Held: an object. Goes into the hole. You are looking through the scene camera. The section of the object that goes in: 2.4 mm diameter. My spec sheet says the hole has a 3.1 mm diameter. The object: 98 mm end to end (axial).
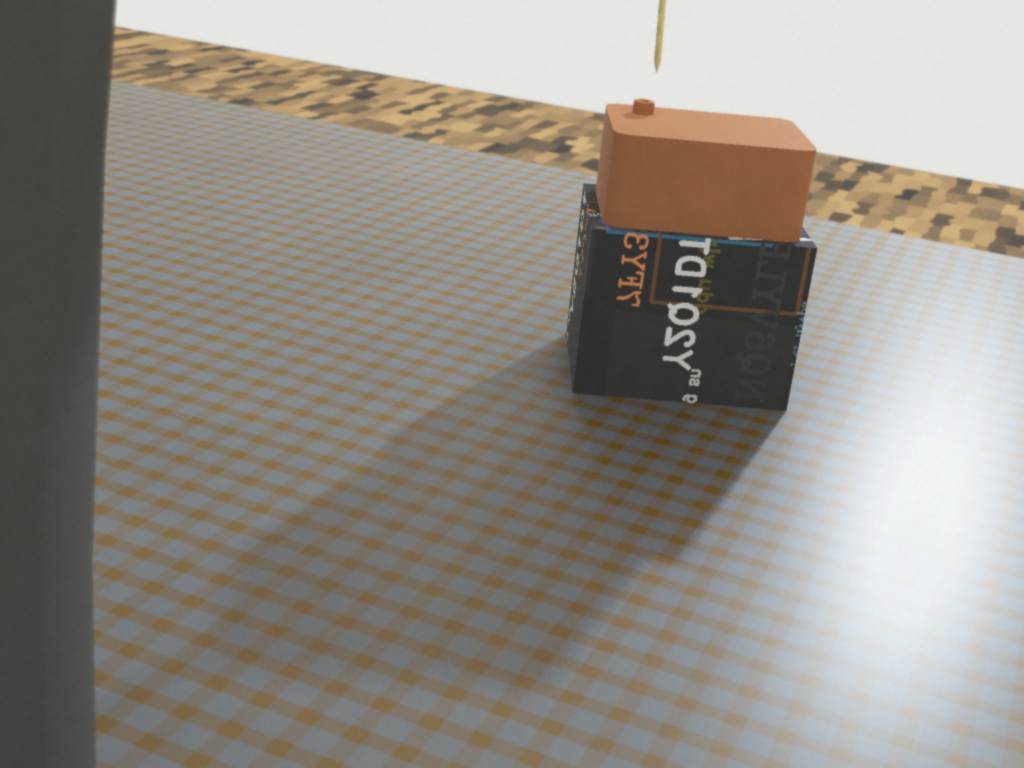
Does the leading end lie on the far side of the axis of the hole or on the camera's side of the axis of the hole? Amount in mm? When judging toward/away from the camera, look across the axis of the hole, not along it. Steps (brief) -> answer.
Leading end at [656, 72], hole at [644, 100]
Gap along the axis ≈ 9.8 mm
Pushed straight in, it lands at [652, 102]
Its miss has a component of 1.4 px towards the camera
Scale that way ≈ 0.59 px/mm
Offset = 1.4 / 0.59 = 2.4 mm
Final answer: camera's side, 2.4 mm
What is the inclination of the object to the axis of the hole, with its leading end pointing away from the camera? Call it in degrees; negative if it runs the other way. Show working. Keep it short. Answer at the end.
If it were straight, the object would be seen about 80° from end-on
It's seen about 97° from end-on
Its rear end leans 97 - 80 = 17° away from the camera, so its leading end points towards the camera
Final answer: -17
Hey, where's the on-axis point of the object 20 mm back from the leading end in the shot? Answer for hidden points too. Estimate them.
[661, 9]
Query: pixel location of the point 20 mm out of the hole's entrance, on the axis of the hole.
[652, 38]
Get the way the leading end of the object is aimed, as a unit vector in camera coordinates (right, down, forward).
[-0.07, 0.99, 0.12]
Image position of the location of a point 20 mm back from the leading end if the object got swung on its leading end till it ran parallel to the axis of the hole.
[664, 9]
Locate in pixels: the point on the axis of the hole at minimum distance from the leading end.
[648, 70]
